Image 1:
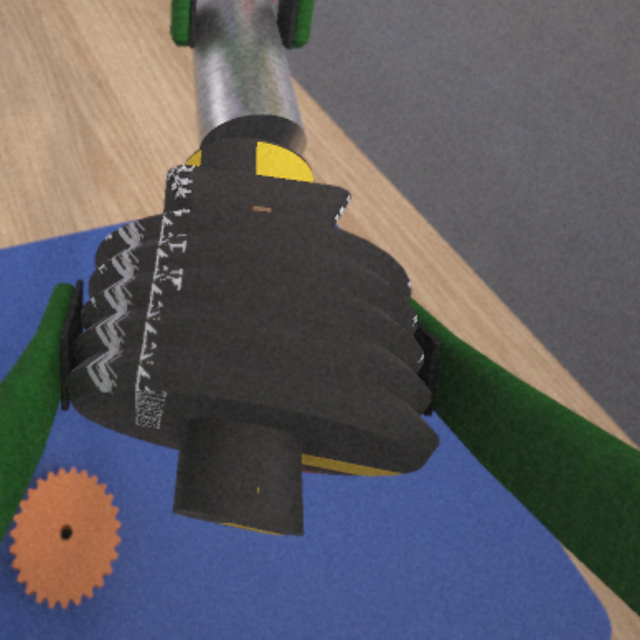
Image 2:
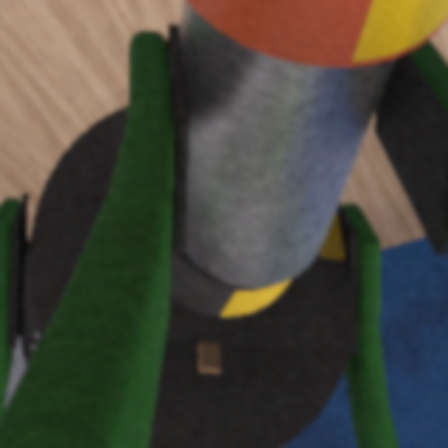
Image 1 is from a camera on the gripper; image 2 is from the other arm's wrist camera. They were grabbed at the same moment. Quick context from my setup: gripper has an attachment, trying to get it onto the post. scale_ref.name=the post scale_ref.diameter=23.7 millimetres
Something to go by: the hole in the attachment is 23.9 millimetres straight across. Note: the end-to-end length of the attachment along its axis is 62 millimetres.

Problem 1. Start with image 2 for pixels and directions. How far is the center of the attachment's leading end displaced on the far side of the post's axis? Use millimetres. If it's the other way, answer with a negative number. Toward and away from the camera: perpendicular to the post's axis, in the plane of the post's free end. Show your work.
Image 2: leading end at (232, 185), post at (246, 196)
Image 1: leading end at (246, 177), post at (252, 149)
Let g be the gap along the axis, d the offset away from image 2's camera, and s the offset to the right in image 2
s ≈ -2.3 mm
In image 2 it looks -0.9 mm out along the axis: 0.42 g - 0.91 d - 0.02 s = -0.9
In image 1 it looks 6.0 mm out along the axis: 0.8 g + 0.6 d - 0.01 s = 6.0
Solving: g = 5.0 mm, d = 3.3 mm
Answer: 3.3
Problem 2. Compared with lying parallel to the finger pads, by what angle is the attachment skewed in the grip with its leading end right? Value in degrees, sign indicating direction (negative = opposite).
9
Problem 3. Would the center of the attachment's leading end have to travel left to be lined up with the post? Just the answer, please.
no
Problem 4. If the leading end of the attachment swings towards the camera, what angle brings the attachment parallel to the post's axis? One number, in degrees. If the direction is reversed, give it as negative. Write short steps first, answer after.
Leading end at (232, 185)
30 mm back along its center line: (190, 262)
If it were straight, that would be at (217, 262)
The difference has a component of 9.0 px towards the camera
At about 6.09 px/mm, that's 9.0 / 6.09 = 1.5 mm
Its rear end leans asin(1.5 / 30) = 3° that way, so its leading end points away from the camera
Answer: 3
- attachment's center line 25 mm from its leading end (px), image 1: (241, 283)
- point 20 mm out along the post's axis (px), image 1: (265, 229)
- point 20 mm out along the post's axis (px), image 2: (233, 252)
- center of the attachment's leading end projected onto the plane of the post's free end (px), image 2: (235, 169)
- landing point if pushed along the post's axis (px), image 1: (243, 159)
